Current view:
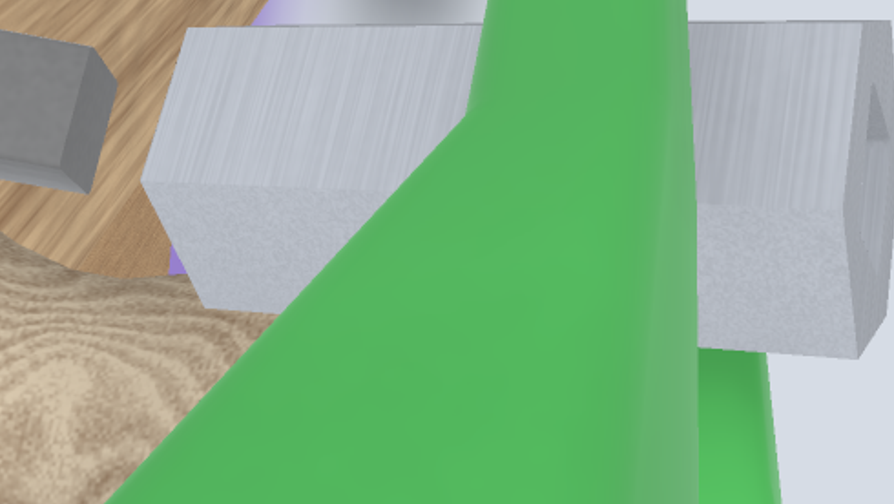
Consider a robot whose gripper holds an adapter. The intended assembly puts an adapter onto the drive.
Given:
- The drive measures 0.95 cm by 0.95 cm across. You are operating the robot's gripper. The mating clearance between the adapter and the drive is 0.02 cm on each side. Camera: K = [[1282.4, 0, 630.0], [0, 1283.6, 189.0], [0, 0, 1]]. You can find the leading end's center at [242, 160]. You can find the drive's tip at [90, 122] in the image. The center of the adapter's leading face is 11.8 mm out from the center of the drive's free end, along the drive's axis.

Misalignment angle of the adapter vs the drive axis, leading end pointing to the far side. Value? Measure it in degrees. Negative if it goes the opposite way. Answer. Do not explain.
+27

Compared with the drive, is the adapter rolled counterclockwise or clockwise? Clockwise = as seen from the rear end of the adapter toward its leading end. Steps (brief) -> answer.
Across its leading end, its midline runs from [204, 298] to [278, 33]
Matched to the drive, that would run from [213, 302] to [271, 26]
So it's rolled about 6° clockwise
Final answer: Clockwise

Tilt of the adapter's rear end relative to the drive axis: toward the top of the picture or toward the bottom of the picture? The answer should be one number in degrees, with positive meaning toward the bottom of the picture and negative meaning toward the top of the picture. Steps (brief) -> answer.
Leading end at [242, 160]
30 mm back along its center line: [611, 172]
If it were straight, that would be at [626, 229]
The difference has a component of 49.9 px toward the top of the picture
At about 13.54 px/mm, that's 49.9 / 13.54 = 3.7 mm
Its rear end leans asin(3.7 / 30) = 7° that way, so its leading end points toward the bottom of the picture
Final answer: -7

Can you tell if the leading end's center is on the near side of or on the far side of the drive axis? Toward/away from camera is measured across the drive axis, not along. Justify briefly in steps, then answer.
Leading end at [242, 160], drive at [90, 122]
Gap along the axis ≈ 11.8 mm
Pushed straight on, it lands at [83, 131]
Its miss has a component of 5.0 px to the near side
Scale that way ≈ 3.83 px/mm
Offset = 5.0 / 3.83 = 1.3 mm
Final answer: Near side

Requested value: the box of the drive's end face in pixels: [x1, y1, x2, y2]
[58, 43, 118, 196]

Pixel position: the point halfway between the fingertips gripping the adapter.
[648, 129]

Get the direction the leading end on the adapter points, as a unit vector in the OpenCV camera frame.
[-0.94, -0.04, 0.33]
